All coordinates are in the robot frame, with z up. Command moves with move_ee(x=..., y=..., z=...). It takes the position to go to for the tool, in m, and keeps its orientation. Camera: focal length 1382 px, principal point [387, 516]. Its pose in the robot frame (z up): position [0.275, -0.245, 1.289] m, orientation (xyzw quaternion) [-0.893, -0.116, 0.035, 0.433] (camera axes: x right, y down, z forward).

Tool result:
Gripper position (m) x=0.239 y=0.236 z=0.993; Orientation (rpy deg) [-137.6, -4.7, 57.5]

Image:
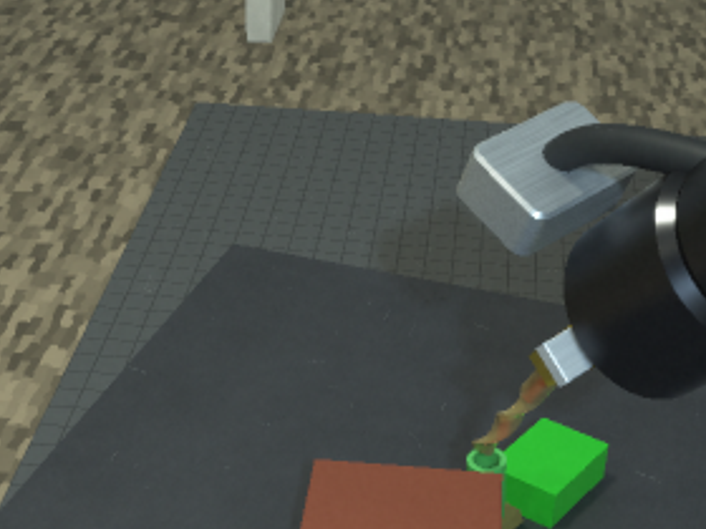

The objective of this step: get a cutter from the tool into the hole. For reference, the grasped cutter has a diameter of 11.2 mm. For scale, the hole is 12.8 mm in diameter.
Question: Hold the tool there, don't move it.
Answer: move_ee(x=0.239, y=0.236, z=0.993)
